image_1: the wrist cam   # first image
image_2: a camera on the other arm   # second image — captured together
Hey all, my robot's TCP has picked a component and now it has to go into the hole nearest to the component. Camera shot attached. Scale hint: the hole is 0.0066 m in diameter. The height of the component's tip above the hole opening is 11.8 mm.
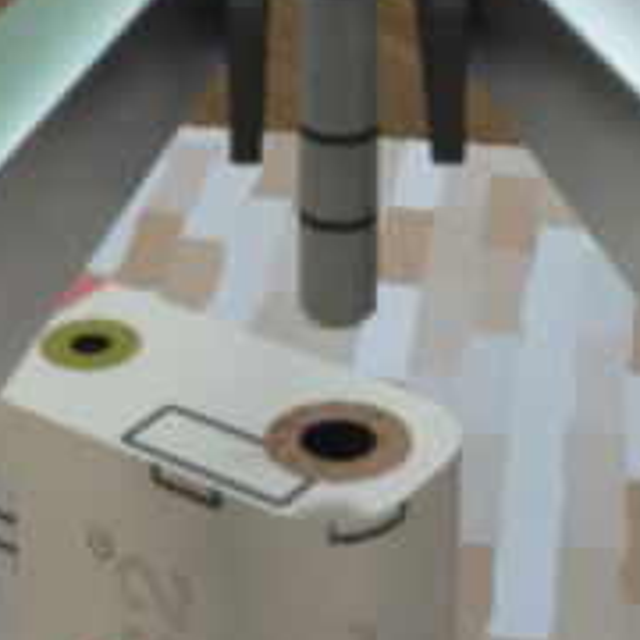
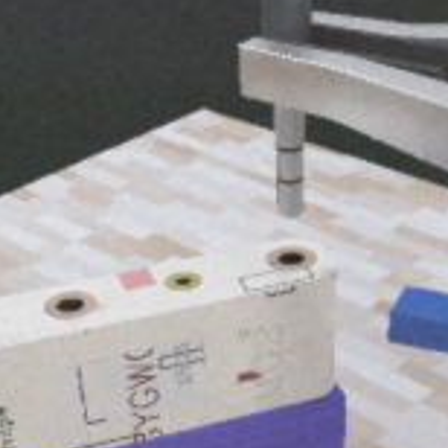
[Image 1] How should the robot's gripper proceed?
It's lined up and straight, so push it straight in.
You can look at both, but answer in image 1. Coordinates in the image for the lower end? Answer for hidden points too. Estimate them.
(338, 315)
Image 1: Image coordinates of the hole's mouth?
(338, 440)
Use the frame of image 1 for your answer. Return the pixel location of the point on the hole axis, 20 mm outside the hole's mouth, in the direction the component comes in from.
(339, 223)
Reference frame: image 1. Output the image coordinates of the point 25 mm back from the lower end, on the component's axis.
(339, 29)
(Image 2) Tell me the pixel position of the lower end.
(291, 214)
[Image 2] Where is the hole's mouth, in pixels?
(291, 258)
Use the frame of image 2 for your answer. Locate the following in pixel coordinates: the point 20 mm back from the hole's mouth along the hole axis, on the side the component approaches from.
(290, 181)
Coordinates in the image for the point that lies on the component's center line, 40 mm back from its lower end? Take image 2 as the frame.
(287, 42)
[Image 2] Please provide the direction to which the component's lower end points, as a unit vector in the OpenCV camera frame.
[0.06, 0.81, 0.59]
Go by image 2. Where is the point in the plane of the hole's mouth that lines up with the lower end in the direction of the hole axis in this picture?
(291, 259)
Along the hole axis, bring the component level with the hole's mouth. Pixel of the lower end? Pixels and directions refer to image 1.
(337, 441)
